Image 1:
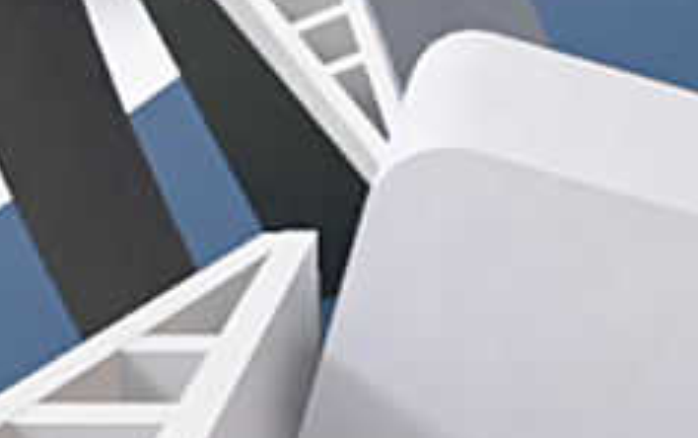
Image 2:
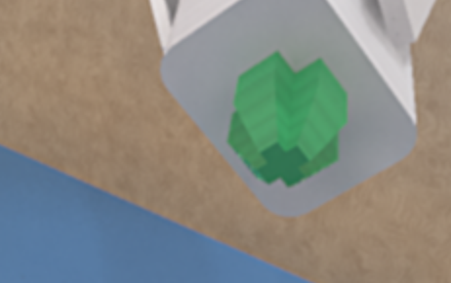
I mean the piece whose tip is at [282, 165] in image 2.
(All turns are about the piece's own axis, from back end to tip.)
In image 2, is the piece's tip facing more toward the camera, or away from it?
toward
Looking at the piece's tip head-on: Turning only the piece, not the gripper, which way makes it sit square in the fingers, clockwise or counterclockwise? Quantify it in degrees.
17° clockwise
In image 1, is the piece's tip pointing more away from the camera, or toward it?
away
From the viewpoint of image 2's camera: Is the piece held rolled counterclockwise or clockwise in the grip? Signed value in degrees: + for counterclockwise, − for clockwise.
17
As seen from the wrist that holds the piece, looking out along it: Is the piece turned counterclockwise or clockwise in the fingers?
clockwise
